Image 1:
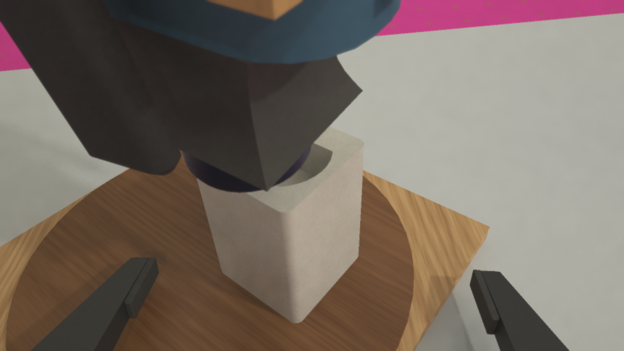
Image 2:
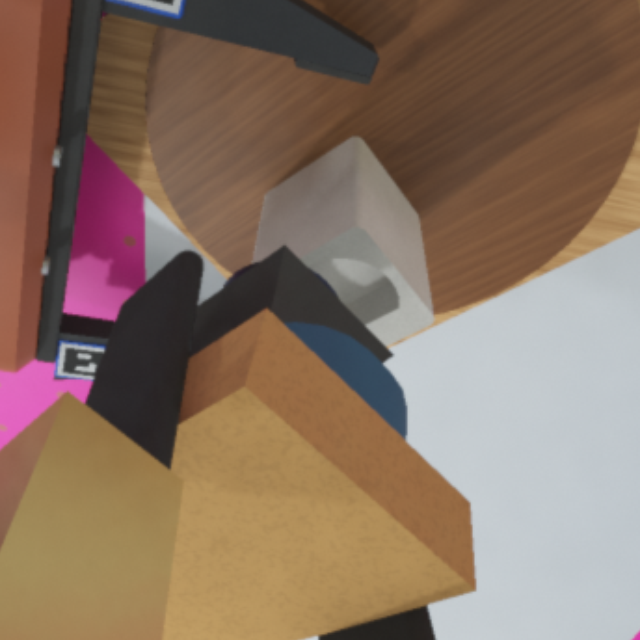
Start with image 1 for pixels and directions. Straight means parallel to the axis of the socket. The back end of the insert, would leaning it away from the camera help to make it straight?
Yes
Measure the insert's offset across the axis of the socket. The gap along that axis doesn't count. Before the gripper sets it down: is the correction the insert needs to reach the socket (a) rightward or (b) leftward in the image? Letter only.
a
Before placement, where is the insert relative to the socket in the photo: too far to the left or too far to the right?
It's too far to the left.
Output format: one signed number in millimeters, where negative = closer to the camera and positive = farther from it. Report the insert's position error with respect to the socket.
-14
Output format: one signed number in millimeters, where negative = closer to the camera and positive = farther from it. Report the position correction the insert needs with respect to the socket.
14
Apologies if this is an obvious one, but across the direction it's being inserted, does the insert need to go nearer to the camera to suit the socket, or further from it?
further
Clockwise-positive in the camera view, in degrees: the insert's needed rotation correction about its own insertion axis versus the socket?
5°
